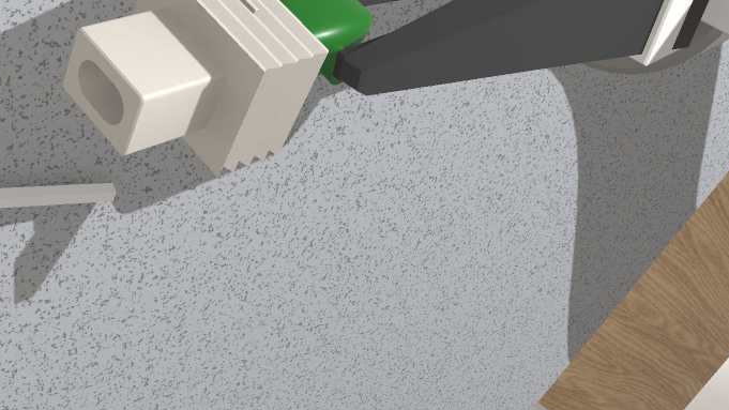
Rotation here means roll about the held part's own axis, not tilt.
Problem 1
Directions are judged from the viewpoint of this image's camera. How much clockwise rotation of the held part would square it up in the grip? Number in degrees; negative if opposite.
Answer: -13

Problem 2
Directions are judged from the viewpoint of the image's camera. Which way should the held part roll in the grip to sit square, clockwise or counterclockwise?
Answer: Counterclockwise

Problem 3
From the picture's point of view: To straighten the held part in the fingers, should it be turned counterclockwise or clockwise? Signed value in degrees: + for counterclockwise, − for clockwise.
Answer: 13

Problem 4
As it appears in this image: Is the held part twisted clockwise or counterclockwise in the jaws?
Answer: Clockwise
